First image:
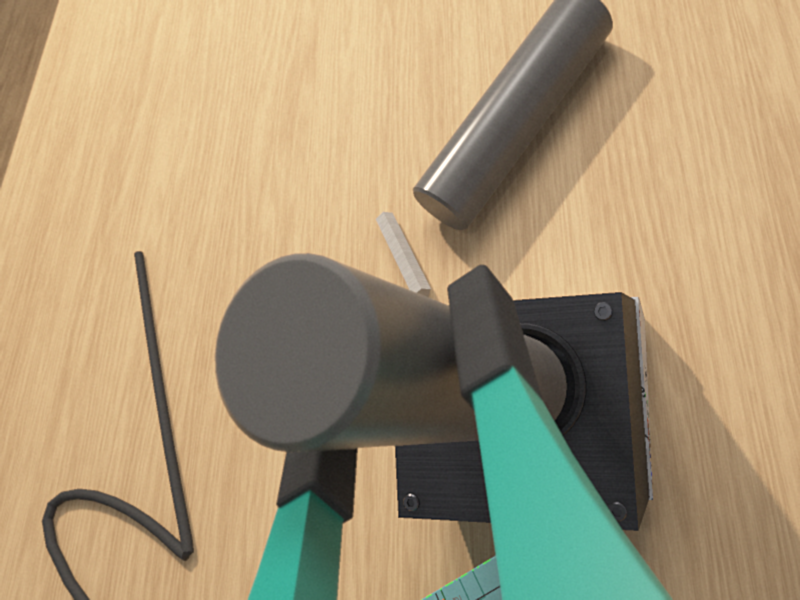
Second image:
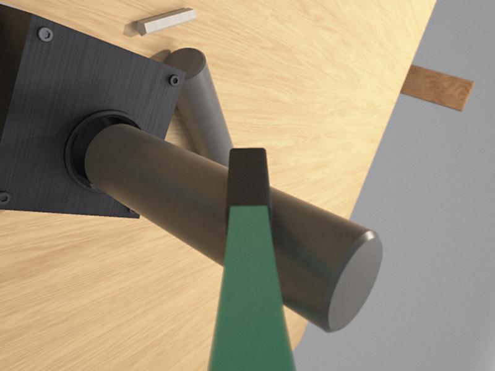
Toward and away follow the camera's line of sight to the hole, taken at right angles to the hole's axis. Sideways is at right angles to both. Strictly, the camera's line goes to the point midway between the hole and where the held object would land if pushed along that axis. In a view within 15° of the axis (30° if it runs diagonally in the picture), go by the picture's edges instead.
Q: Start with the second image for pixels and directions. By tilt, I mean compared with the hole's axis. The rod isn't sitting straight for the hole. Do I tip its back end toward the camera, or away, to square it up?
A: Toward

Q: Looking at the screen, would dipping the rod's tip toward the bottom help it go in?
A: No

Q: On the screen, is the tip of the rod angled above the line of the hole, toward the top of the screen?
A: No

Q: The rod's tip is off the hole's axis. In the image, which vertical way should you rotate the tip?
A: Up
